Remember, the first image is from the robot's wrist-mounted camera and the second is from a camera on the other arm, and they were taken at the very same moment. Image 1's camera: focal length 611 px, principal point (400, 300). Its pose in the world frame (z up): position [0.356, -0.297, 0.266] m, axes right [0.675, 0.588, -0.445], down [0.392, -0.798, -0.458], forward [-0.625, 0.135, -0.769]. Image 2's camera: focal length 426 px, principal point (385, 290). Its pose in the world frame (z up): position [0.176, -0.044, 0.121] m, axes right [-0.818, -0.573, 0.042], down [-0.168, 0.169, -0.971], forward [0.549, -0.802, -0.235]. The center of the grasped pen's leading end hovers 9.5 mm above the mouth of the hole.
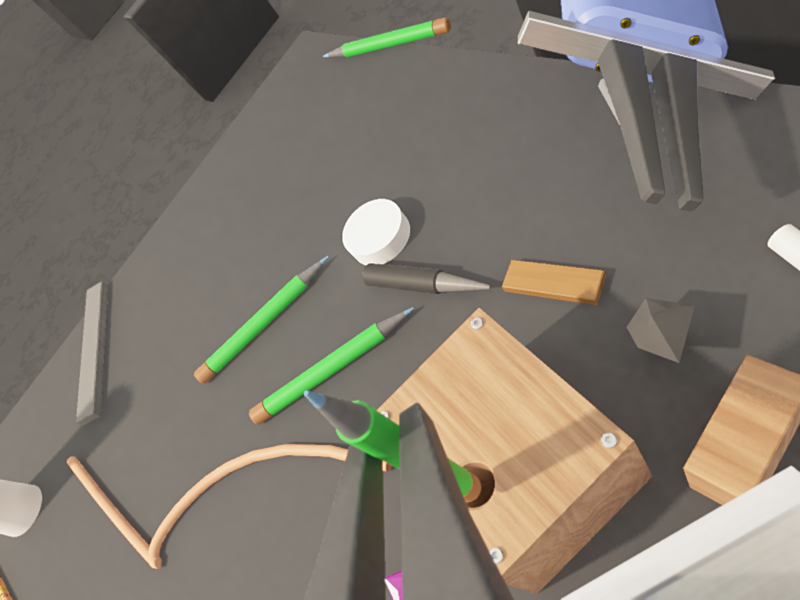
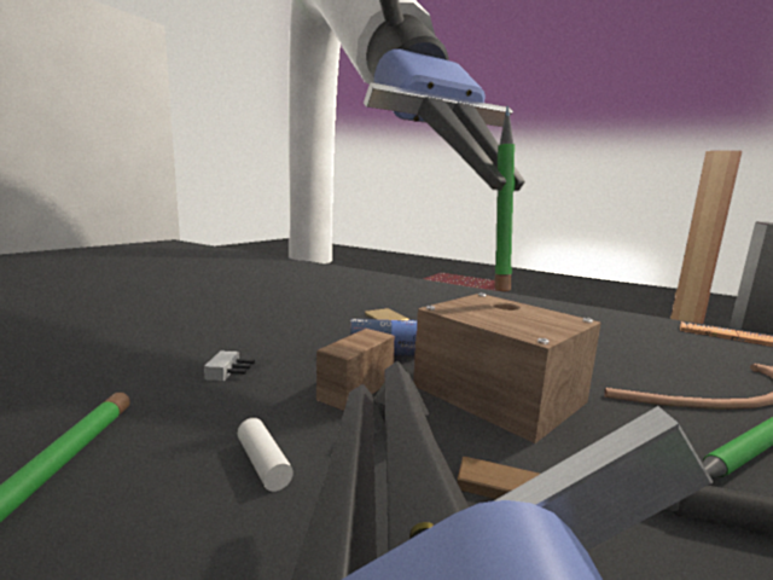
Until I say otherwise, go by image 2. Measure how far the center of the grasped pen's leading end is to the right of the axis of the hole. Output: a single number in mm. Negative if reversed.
-2.8
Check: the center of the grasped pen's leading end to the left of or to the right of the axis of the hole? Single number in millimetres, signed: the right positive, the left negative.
-2.8
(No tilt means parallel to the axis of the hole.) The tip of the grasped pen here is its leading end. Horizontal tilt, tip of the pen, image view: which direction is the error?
Right
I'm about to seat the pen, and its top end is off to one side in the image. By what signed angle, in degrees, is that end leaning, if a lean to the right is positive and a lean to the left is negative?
-4.5°
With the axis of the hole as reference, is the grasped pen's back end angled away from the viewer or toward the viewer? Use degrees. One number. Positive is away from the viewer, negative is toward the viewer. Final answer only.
+1.4
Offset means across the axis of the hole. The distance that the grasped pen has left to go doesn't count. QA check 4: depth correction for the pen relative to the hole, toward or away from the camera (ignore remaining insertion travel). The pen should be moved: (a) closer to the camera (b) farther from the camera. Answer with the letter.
a
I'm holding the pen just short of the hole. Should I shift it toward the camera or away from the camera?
I should shift it toward the camera.
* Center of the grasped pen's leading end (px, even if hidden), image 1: (467, 487)
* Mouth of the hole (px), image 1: (472, 484)
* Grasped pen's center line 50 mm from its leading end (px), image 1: (415, 457)
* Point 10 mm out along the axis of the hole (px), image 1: (462, 477)
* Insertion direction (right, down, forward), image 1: [0.45, 0.46, 0.77]
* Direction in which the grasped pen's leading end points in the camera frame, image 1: [0.39, 0.43, 0.82]
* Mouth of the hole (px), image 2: (505, 306)
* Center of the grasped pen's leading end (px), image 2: (502, 290)
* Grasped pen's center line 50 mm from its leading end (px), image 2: (504, 210)
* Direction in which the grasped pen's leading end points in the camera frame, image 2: [0.03, 0.98, 0.19]
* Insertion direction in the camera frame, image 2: [-0.04, 0.97, 0.23]
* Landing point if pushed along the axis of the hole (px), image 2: (501, 304)
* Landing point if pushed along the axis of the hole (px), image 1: (477, 493)
